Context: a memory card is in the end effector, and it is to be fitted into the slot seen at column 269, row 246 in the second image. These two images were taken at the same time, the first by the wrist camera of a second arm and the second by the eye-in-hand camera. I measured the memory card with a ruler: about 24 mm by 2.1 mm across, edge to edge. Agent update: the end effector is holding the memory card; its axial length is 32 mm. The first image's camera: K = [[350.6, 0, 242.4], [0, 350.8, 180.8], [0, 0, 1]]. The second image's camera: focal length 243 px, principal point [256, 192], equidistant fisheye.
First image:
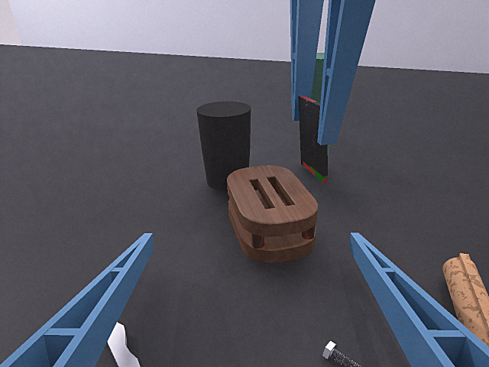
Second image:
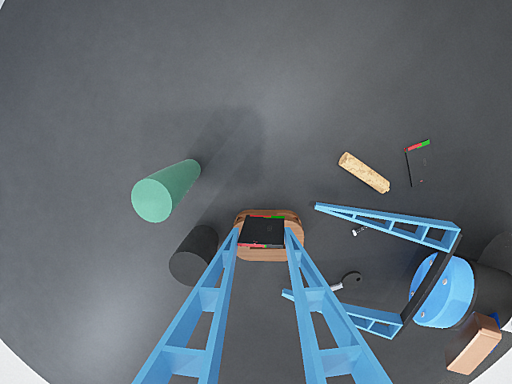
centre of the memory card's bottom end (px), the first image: [313, 172]
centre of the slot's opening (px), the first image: [261, 192]
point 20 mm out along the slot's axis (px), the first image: [261, 149]
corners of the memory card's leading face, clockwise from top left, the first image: [301, 163], [305, 163], [327, 182], [323, 183]
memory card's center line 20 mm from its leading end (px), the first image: [312, 129]
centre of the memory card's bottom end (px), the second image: [265, 216]
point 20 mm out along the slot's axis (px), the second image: [269, 263]
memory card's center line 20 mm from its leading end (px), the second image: [262, 233]
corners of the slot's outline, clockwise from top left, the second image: [250, 244], [288, 244], [287, 249], [250, 249]
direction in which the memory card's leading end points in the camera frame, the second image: [0.12, -0.37, 0.92]
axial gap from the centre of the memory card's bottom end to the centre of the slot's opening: 4.6 mm
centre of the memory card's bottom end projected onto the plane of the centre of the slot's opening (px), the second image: [265, 213]
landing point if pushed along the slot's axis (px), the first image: [312, 181]
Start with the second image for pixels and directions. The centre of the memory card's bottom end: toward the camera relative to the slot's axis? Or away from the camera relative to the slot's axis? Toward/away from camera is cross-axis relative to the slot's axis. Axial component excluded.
toward
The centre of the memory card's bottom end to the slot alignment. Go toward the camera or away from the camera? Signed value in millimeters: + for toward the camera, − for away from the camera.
-24.7
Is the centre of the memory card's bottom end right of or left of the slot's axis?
left
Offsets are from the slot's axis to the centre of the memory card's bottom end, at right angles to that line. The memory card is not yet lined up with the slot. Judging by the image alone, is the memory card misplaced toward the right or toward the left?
Toward the left
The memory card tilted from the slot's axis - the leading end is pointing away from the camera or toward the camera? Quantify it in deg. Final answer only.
3.5° toward
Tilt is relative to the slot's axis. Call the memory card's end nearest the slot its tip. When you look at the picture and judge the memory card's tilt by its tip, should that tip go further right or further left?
The tip should go further left.
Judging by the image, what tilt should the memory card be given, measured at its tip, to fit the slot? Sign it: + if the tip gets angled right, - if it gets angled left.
-4.1°
